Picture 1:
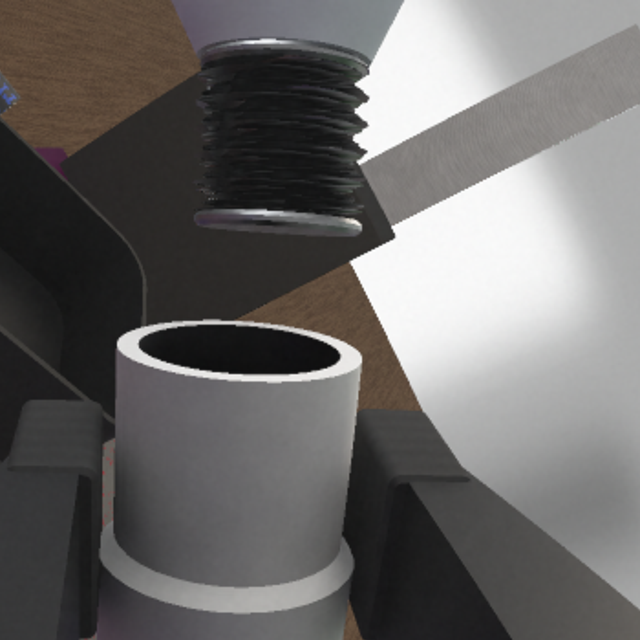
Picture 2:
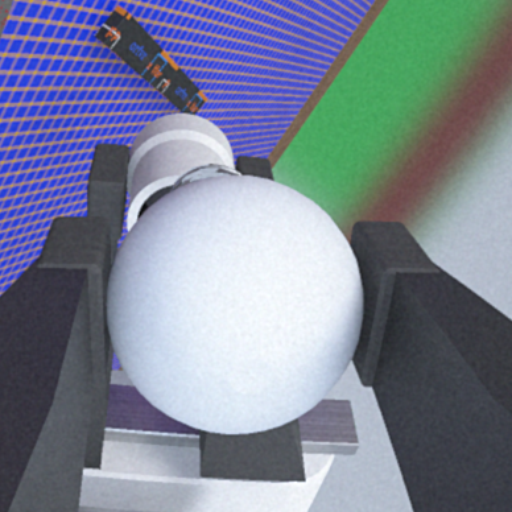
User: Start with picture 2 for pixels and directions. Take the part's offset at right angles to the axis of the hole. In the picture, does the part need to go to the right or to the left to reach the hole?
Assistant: It needs to go to the left.

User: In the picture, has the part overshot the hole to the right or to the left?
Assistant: It has overshot to the right.

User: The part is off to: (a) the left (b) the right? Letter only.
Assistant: b

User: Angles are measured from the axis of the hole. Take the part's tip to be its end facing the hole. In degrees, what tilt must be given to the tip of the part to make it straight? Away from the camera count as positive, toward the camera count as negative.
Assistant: -9°

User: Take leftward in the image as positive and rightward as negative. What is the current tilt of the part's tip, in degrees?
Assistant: 3°

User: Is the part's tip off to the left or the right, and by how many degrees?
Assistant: The left, 3°

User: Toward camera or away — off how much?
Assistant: 8.8 mm toward the camera.

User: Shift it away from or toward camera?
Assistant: Away
